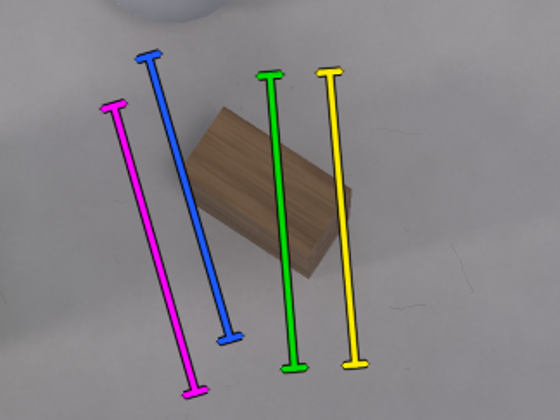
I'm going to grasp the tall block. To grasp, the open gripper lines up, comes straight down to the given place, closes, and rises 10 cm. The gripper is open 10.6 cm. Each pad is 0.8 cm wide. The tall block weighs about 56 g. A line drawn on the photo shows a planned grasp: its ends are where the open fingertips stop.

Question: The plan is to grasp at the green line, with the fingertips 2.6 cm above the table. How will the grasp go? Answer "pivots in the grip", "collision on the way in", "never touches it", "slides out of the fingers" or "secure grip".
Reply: secure grip
